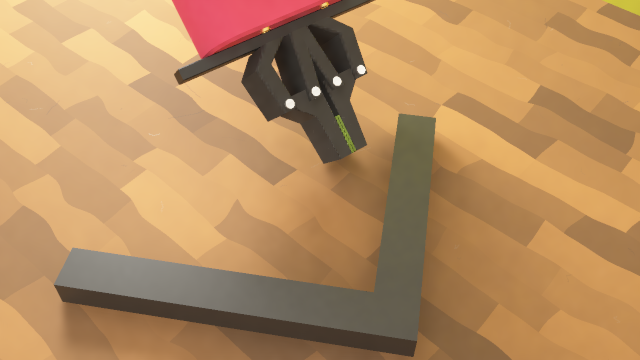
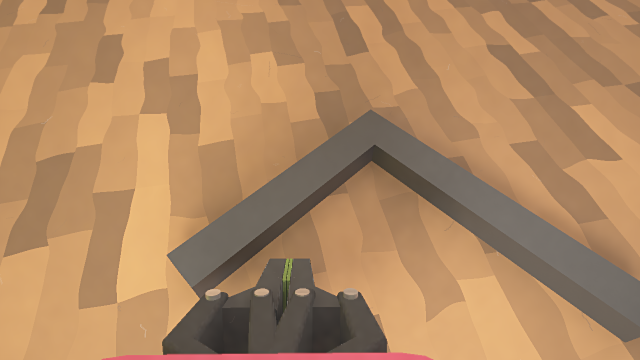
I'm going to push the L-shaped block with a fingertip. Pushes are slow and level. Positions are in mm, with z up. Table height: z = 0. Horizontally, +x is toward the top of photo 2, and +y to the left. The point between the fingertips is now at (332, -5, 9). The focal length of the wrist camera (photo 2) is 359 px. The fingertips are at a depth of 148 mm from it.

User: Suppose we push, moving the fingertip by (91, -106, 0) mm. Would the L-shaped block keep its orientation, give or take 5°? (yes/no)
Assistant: yes
